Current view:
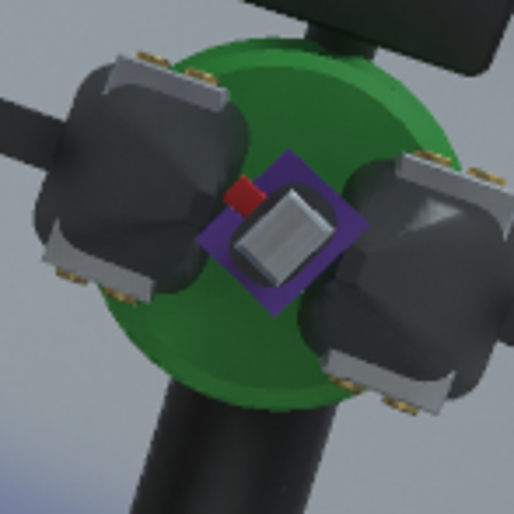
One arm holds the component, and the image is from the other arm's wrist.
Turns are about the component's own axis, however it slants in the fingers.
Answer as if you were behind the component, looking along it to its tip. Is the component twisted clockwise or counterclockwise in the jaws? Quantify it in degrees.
24° counterclockwise
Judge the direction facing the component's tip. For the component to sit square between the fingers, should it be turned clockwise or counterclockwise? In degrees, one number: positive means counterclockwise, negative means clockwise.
24
